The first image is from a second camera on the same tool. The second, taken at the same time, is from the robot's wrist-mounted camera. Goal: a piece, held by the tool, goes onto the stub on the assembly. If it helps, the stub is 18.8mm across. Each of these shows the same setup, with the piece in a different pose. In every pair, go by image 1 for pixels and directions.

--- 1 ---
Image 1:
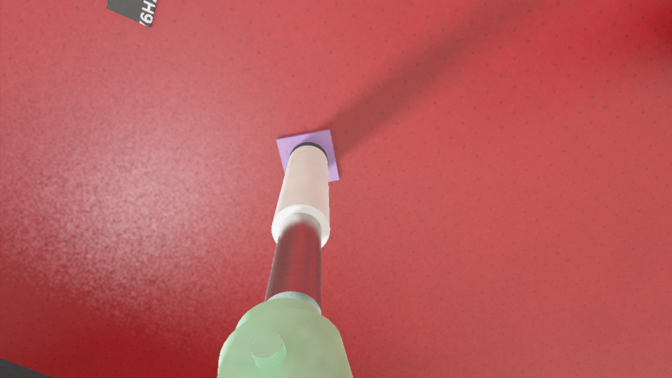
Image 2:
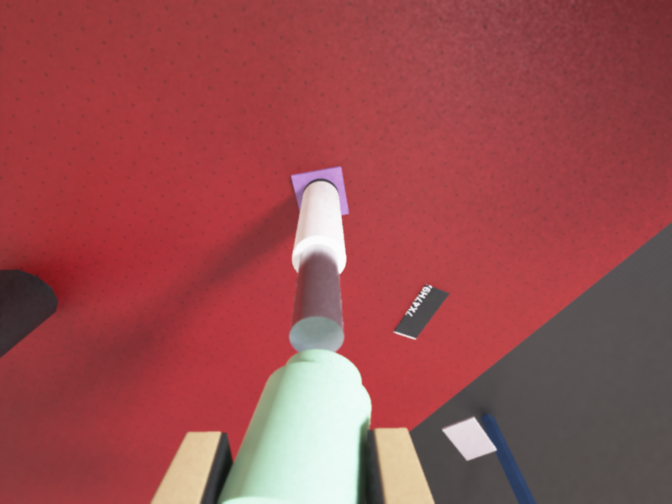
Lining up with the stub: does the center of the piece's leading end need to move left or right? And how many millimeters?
right, 2.7 mm

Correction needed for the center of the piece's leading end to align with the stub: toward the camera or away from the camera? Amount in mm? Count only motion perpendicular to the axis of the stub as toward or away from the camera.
away, 4.9 mm
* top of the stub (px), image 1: [291, 315]

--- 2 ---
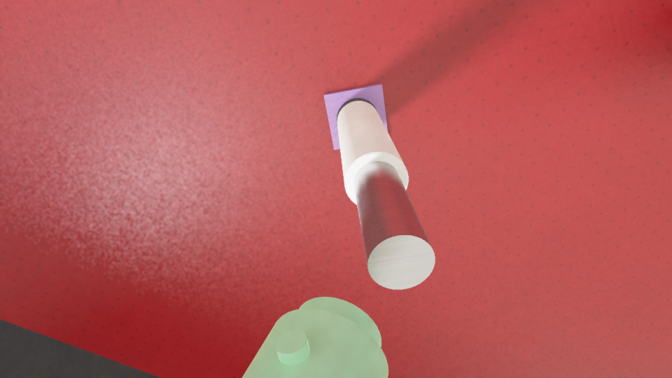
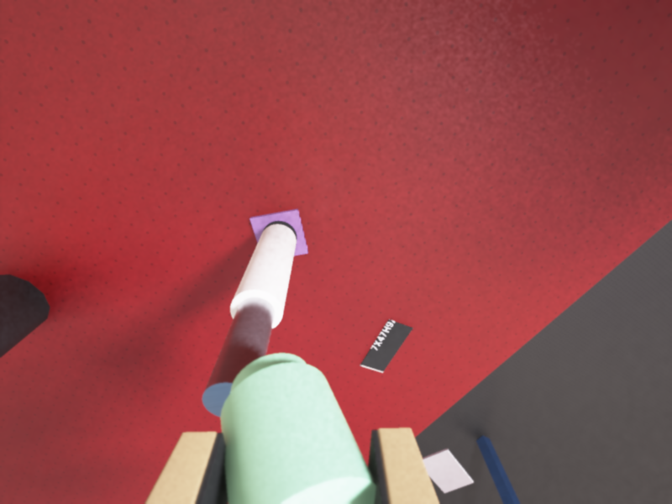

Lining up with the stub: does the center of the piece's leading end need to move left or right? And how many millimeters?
right, 20.4 mm

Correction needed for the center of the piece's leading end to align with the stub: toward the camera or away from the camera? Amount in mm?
toward, 13.8 mm
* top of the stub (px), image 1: [401, 263]

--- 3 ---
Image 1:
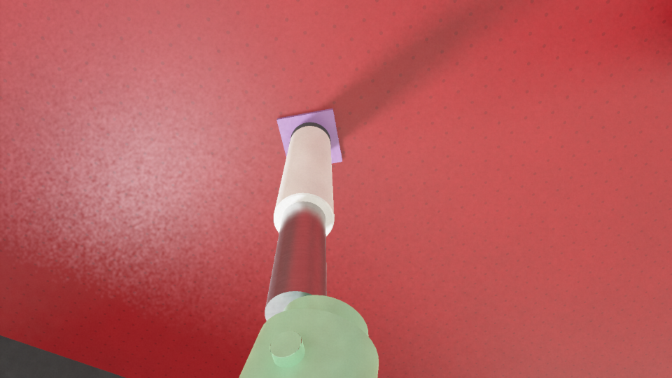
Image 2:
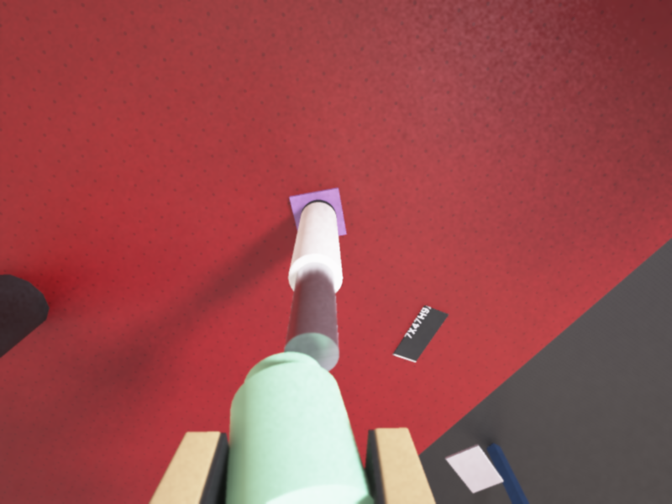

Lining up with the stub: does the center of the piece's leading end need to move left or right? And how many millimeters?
left, 8.3 mm

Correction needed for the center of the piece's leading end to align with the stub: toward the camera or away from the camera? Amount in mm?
away, 4.0 mm
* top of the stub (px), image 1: [295, 314]

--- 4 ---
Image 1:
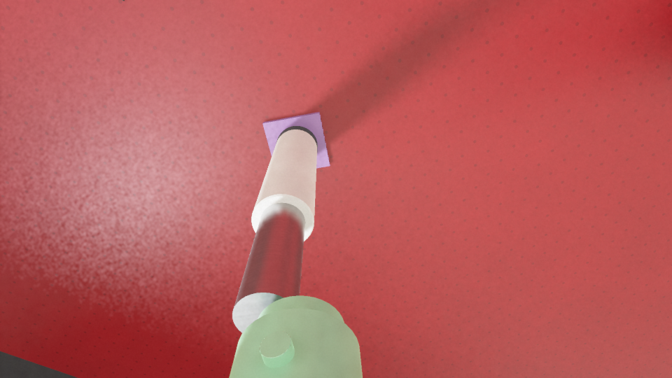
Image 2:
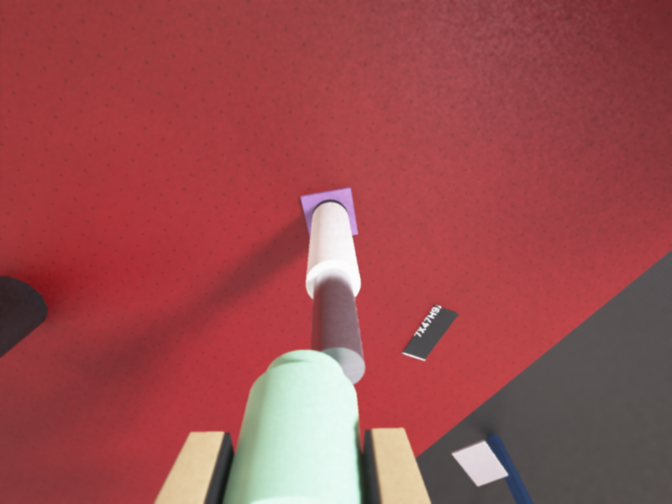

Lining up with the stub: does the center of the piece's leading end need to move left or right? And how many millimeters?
left, 10.4 mm
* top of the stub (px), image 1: [265, 317]
